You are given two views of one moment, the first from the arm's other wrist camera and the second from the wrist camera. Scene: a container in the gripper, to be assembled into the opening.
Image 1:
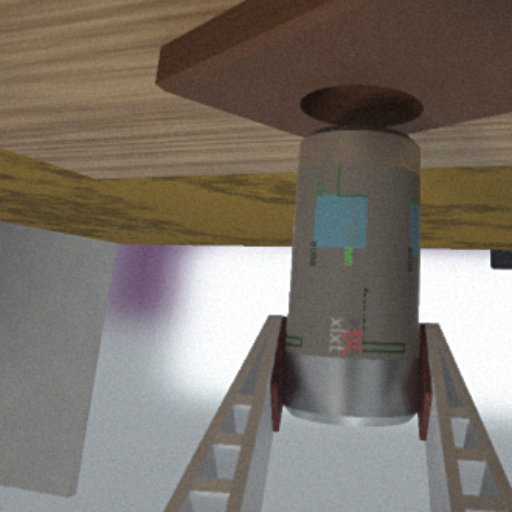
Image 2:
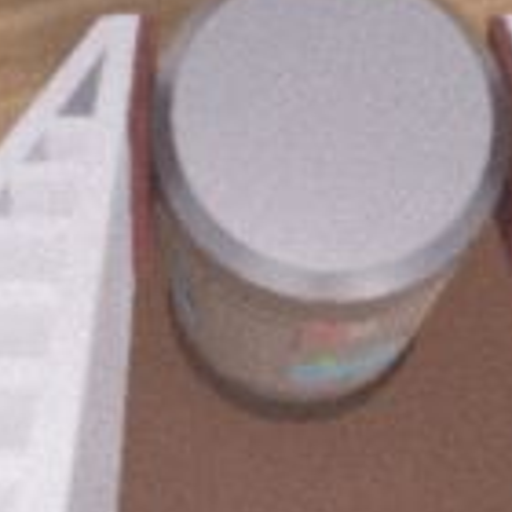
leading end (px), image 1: (360, 141)
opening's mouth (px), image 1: (361, 108)
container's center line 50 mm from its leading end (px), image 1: (352, 349)
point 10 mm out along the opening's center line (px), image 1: (359, 145)
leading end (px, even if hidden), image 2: (297, 274)
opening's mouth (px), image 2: (294, 293)
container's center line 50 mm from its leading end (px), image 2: (322, 158)
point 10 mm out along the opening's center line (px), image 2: (297, 276)
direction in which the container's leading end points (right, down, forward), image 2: [0.00, 0.37, 0.93]
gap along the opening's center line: 8.8 mm
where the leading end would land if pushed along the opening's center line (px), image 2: (294, 289)
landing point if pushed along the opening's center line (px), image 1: (361, 109)
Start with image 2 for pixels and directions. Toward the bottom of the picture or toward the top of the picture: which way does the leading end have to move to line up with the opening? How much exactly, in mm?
down, 0.5 mm
